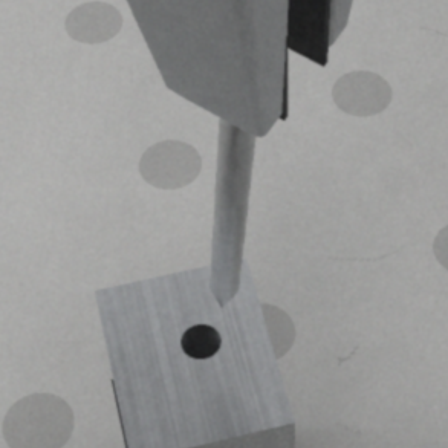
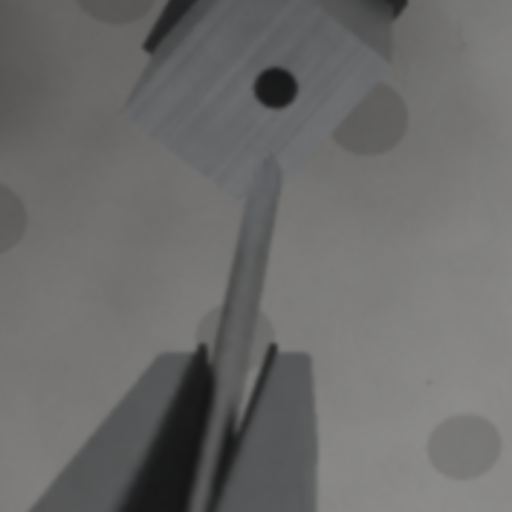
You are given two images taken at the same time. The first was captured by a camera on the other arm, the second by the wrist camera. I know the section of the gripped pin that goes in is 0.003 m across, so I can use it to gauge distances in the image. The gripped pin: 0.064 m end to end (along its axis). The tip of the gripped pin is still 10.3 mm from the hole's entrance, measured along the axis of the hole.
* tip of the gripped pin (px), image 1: x=222, y=305
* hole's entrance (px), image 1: x=201, y=341
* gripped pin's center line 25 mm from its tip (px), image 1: x=234, y=167
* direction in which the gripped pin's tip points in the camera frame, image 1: [-0.09, 0.39, 0.92]
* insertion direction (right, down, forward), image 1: [0.01, 0.46, 0.89]
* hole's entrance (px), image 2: x=275, y=88
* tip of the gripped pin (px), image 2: x=271, y=154
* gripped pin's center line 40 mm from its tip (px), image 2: x=220, y=411
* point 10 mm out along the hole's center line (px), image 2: x=267, y=120
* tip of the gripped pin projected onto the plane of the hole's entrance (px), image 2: x=279, y=119
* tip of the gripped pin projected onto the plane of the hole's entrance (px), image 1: x=227, y=354

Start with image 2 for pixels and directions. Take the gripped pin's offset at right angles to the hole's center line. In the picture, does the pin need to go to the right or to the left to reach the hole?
It needs to go to the left.

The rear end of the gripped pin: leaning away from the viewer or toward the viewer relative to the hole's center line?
away

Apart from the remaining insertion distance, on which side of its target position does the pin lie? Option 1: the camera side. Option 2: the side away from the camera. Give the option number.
2

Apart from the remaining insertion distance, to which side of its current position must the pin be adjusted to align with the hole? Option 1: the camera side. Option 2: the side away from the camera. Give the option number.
1

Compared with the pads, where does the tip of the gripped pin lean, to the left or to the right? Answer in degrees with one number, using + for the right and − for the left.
-6
